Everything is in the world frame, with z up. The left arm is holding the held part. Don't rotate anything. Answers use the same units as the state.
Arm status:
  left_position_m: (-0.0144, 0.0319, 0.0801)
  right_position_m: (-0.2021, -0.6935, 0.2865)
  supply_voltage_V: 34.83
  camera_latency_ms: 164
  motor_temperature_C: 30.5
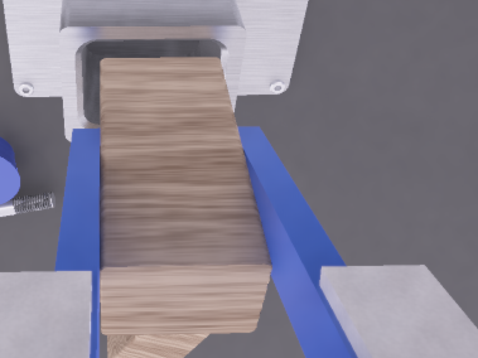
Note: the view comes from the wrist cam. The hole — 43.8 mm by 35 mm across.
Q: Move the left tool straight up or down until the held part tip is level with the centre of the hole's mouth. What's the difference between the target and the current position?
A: (0.0000, 0.0000, -0.0040)
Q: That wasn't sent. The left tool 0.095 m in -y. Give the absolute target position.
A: (-0.0144, -0.0631, 0.0801)
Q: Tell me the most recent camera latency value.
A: 164 ms
